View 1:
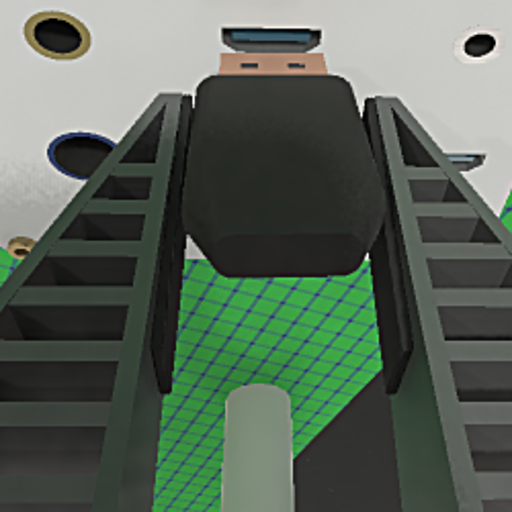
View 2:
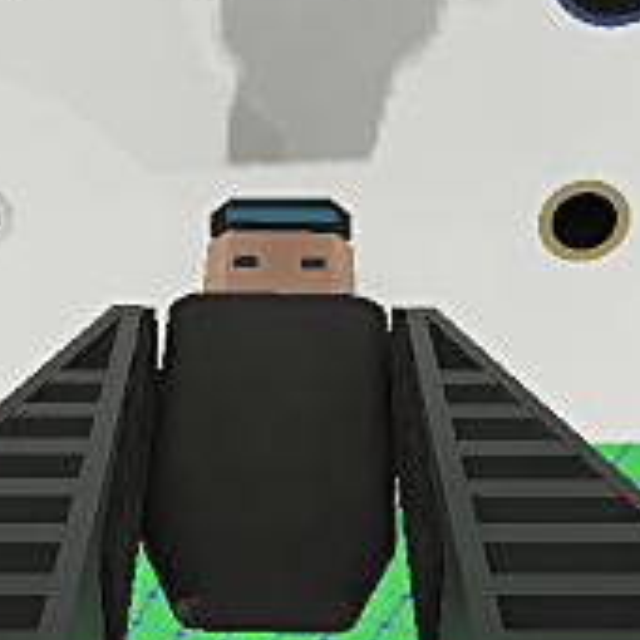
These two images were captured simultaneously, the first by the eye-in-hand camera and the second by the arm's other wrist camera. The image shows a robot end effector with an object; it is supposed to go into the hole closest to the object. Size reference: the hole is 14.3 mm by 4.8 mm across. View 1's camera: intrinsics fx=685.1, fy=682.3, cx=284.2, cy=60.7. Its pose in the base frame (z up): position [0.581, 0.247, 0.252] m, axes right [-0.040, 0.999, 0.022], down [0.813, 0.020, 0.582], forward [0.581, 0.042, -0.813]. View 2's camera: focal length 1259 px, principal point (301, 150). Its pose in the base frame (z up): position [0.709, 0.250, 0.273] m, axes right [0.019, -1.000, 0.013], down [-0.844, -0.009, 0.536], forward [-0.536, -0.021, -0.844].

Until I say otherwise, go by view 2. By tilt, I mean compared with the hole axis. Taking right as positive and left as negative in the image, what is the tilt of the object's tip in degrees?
2°
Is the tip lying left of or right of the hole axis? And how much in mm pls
0.0 mm
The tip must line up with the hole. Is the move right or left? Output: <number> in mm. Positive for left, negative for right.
0.0
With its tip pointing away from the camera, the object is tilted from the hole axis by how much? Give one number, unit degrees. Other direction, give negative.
-17
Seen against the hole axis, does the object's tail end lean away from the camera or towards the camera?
Away
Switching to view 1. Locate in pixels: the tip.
(271, 66)
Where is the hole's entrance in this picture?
(271, 40)
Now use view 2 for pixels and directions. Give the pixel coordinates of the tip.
(281, 246)
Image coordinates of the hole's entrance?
(281, 219)
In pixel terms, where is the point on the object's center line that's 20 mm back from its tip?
(273, 418)
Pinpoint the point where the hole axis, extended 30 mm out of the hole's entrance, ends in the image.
(281, 401)
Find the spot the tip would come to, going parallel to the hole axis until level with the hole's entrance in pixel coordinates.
(281, 219)
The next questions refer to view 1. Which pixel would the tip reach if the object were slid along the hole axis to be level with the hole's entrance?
(271, 40)
